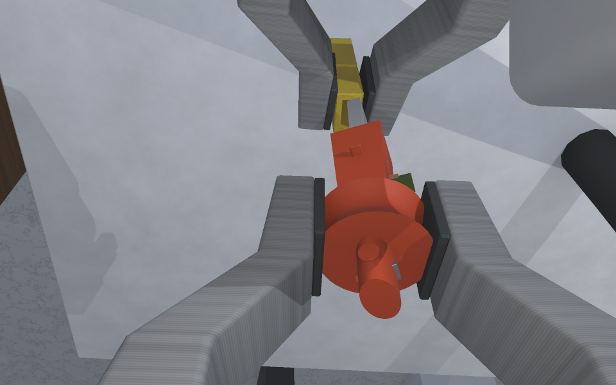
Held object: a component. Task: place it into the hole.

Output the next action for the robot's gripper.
Tilt the component's rear end 2 degrees right, pivoting on its leading end. Roll it 21 degrees clockwise, as seen from its rear end. Shift the component 3 mm left and 3 mm away from the camera. Then push it straight in.

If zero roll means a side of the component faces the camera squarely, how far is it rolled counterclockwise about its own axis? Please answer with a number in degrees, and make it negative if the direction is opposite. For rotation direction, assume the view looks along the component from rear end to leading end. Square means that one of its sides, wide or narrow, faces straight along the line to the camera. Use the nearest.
+9

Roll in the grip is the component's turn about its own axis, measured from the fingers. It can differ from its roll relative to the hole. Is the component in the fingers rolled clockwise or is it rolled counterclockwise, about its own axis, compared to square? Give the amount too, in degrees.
counterclockwise, 21 degrees
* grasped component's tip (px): [357, 112]
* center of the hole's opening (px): [348, 114]
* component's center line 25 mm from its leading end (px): [363, 160]
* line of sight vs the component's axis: 32 degrees
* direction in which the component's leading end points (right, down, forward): [0.02, -0.66, 0.76]
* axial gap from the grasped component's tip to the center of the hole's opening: 4 mm
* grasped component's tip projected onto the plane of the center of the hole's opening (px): [356, 106]
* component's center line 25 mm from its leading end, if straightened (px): [366, 157]
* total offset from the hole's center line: 4 mm
